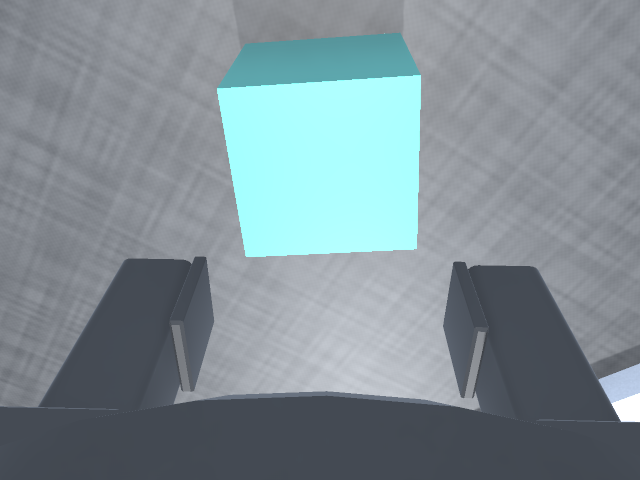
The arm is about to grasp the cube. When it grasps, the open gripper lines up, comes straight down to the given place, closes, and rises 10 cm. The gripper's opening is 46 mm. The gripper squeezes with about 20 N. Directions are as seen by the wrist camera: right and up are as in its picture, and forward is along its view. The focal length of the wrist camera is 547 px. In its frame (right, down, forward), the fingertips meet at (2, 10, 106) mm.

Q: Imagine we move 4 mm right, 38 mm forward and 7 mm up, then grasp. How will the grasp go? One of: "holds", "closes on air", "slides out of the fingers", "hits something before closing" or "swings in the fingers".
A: closes on air

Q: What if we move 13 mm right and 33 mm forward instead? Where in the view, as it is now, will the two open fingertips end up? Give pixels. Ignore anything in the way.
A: (288, 277) and (469, 281)

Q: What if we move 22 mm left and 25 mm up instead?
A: (99, 159) and (335, 163)

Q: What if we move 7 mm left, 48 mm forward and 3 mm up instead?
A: (219, 264) and (382, 267)

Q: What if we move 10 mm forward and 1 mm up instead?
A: (220, 282) and (436, 286)
